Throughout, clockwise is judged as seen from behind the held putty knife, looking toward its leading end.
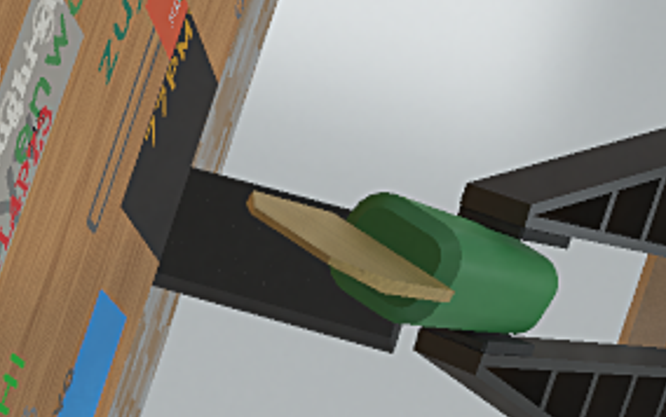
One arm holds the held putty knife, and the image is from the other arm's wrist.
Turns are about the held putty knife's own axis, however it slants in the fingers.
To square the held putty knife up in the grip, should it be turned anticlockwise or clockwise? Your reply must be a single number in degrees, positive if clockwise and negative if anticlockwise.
+13
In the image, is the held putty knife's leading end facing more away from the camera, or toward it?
Toward
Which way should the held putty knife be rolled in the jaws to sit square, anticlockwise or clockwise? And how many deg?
Clockwise, 13°
